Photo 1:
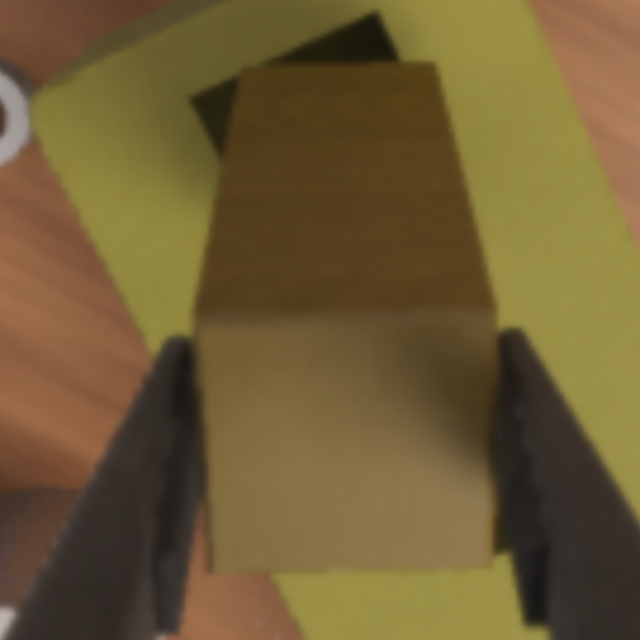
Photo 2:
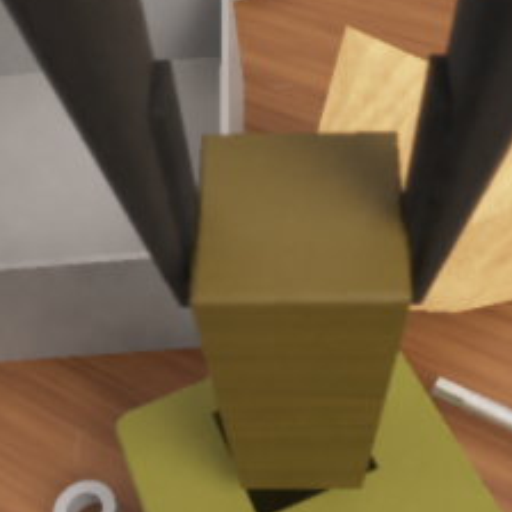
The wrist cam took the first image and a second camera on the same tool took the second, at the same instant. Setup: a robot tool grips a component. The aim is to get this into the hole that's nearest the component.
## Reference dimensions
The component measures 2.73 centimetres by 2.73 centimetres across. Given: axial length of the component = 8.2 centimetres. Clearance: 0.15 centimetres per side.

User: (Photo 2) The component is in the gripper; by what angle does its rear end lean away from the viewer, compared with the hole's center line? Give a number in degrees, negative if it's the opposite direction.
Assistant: -5.5

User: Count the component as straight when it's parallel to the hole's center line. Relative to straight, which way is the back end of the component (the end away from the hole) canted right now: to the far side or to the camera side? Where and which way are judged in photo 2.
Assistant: Camera side

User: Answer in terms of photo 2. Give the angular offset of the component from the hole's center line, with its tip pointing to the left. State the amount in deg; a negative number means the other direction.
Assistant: 2.0

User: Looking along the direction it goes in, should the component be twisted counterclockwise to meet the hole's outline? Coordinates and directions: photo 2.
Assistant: Yes.

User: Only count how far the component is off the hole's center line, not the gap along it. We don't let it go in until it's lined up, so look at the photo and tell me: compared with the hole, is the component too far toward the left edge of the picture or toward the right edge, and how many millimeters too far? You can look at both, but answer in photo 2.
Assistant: Toward the right edge, 2.1 mm
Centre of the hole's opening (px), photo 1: [327, 147]
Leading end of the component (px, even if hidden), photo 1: [340, 153]
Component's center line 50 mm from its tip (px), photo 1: [344, 302]
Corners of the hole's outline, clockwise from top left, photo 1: [188, 97], [377, 9], [465, 196], [279, 277]
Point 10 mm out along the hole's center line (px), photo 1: [323, 164]
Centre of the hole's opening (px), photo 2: [292, 439]
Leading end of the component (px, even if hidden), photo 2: [300, 433]
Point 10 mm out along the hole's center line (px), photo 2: [290, 420]
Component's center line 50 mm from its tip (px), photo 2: [300, 329]
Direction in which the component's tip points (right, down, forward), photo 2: [0.04, 0.41, 0.91]
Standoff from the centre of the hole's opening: 3.5 mm
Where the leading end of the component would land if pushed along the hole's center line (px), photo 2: [301, 440]
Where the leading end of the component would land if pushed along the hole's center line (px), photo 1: [341, 148]
